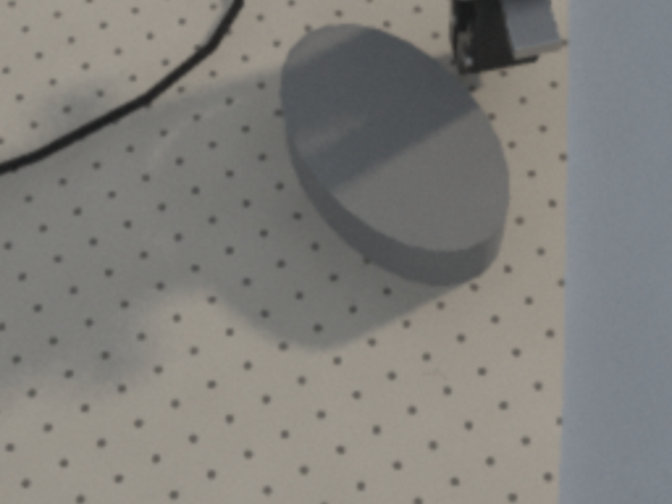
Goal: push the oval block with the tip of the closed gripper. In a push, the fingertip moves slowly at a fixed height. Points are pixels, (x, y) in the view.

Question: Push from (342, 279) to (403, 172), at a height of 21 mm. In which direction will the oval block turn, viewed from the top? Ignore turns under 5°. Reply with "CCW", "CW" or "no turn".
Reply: CCW
